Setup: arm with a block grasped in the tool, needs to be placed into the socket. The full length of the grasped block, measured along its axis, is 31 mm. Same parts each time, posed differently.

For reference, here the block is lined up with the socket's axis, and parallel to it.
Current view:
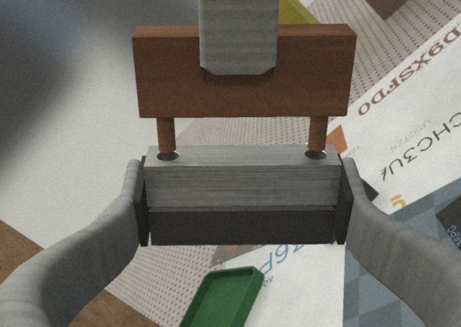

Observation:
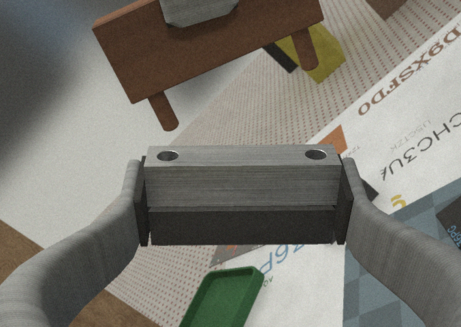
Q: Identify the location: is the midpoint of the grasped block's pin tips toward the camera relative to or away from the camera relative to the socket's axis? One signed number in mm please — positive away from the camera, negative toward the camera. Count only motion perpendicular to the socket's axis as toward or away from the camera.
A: 5.0
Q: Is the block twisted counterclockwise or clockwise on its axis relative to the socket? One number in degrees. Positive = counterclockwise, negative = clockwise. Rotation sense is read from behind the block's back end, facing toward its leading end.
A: 8
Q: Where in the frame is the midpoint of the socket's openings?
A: (241, 154)

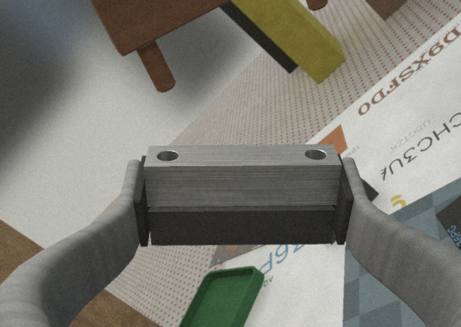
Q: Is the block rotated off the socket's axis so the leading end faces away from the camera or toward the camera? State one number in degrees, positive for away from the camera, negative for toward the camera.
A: 1
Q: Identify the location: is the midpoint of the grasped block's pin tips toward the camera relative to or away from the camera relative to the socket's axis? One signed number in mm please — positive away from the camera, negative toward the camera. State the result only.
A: -6.1
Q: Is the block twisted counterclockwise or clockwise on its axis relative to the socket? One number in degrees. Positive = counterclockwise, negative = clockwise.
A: 20
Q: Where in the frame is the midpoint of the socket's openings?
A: (241, 154)

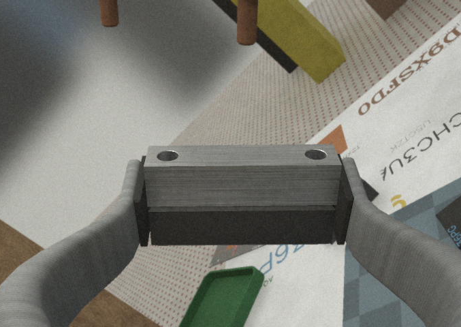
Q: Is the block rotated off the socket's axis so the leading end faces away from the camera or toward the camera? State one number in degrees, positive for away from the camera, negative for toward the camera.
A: -3
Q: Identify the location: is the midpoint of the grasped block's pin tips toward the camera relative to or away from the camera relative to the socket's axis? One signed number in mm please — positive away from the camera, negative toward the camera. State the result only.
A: 7.0
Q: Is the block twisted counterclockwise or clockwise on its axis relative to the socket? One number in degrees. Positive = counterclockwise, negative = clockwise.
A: -27
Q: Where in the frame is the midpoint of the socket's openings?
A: (241, 154)

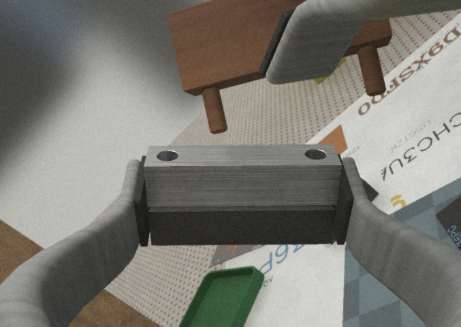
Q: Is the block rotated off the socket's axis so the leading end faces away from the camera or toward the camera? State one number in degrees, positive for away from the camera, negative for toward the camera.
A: -31
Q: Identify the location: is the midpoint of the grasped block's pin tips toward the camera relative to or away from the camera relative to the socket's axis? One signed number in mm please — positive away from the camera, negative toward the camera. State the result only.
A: -2.4
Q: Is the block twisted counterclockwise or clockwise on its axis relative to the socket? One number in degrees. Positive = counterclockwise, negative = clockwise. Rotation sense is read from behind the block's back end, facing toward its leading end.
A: -10
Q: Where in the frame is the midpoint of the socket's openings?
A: (241, 154)

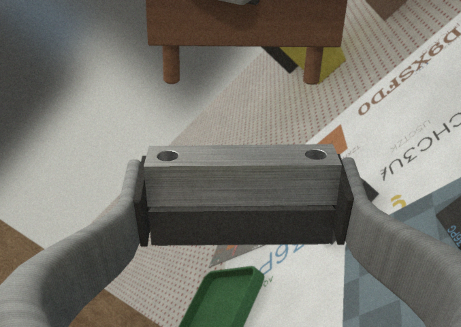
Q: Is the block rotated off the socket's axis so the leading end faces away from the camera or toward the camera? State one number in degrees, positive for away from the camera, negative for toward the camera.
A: -1
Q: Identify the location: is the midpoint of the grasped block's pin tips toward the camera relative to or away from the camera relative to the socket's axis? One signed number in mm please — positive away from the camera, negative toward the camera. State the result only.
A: 16.7
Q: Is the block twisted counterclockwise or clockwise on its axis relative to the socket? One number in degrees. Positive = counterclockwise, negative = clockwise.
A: 3
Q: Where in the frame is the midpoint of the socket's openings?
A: (241, 154)

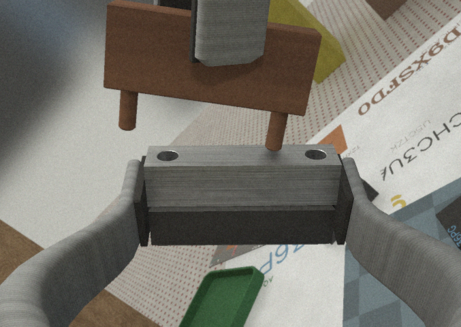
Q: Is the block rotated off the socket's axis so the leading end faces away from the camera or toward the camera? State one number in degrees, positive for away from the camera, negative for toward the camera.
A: -6
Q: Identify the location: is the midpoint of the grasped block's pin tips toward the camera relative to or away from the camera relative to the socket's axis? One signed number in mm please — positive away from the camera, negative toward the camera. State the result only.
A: 2.8
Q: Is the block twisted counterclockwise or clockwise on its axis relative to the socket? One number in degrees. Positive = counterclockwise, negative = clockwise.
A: -2
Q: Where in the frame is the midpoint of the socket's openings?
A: (241, 154)

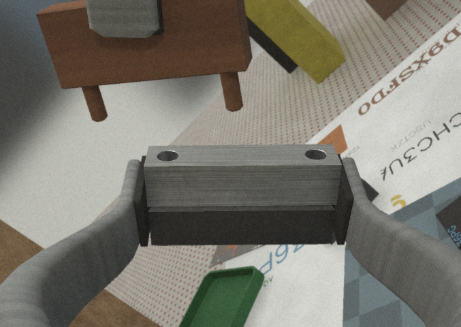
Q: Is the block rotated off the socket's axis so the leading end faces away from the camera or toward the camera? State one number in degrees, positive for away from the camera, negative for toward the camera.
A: -1
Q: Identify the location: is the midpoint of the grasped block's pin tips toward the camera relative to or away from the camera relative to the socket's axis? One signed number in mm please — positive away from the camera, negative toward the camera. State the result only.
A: 9.7
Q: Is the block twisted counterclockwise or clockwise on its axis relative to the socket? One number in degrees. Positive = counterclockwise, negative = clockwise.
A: -12
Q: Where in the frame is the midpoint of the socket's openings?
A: (241, 154)
